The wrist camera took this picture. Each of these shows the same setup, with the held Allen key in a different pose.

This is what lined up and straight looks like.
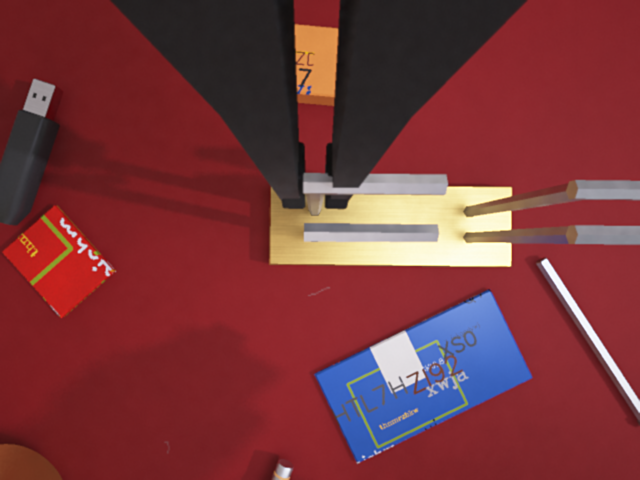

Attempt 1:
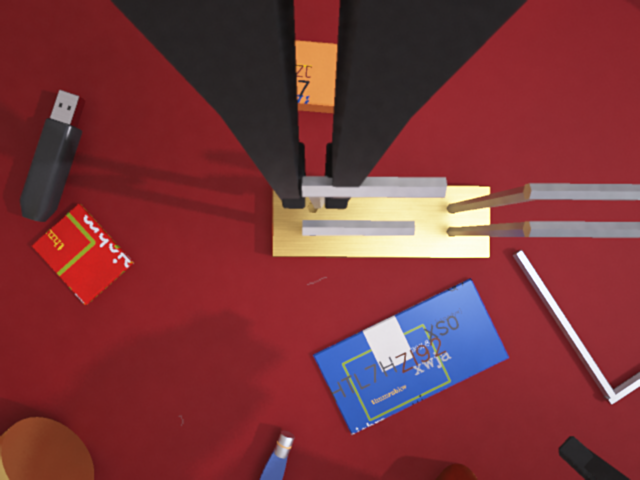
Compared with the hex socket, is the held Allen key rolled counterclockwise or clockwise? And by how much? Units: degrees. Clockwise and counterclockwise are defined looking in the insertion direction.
0°
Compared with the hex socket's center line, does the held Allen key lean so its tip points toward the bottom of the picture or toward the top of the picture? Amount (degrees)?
Up, 2°
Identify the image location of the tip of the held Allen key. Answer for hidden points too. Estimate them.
[318, 203]
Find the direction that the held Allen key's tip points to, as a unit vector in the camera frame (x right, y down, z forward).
[0.01, -0.04, 1.00]

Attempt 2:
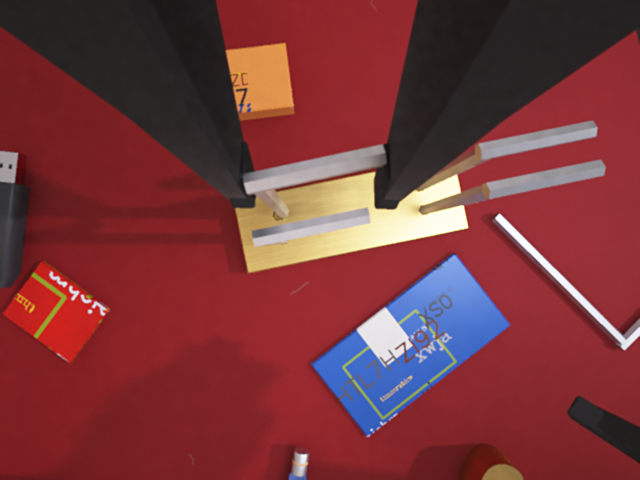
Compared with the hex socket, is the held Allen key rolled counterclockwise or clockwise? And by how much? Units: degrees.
Counterclockwise, 1°
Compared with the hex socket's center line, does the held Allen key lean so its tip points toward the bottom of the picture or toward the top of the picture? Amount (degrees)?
Down, 1°
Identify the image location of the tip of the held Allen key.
[283, 211]
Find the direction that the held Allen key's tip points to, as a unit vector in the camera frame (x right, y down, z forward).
[-0.01, 0.01, 1.00]
